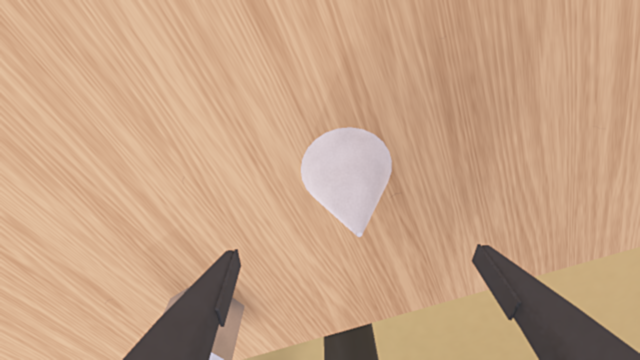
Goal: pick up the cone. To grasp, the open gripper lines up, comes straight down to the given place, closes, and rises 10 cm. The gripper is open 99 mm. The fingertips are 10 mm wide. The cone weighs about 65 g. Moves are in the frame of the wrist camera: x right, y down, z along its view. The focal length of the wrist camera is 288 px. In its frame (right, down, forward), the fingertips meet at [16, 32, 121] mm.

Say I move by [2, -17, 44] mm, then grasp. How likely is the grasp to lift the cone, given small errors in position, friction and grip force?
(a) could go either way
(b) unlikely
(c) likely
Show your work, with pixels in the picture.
Open fingertips: [264, 207] and [436, 204]
Their height above the table: 41 mm
Way in: clear.
The fingers overlap it by 25 mm from their tips.
Width at the pads: 25 mm
Once gripped, the pads press on it about 25° from head-on.
Weight: about 65 g
Center of mass: [348, 183], 0 mm horizontally from the middle of where it's gripped
The pads can hold that.
Answer: c
